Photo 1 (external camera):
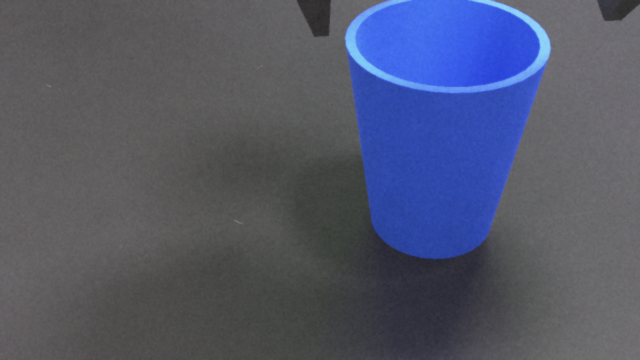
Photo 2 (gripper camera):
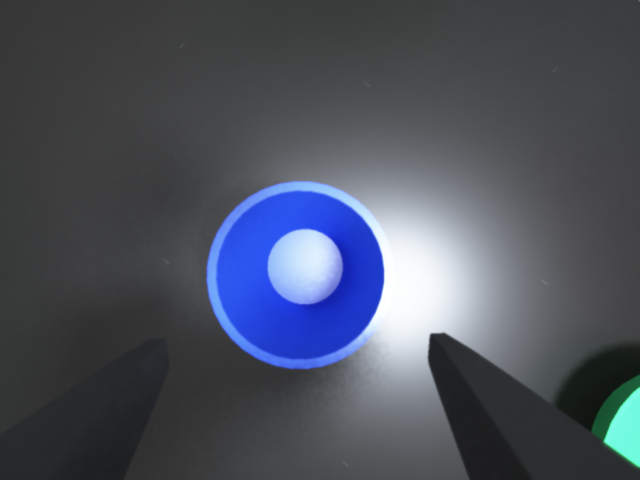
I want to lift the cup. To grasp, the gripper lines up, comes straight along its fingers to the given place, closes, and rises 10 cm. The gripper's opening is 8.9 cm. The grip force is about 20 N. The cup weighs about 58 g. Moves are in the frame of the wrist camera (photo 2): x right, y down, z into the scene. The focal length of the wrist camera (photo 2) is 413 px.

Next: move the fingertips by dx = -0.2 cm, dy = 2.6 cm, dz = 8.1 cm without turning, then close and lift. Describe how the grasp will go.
The fingers miss it, and close on air.

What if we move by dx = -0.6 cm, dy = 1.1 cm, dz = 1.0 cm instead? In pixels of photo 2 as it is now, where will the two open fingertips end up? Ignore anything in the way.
(161, 374) and (405, 369)

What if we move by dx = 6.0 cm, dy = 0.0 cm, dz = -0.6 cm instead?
(345, 356) and (615, 351)

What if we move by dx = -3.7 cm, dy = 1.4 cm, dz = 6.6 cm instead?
(142, 344) and (320, 340)

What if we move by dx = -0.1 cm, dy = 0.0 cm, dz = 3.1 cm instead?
(191, 331) and (405, 327)
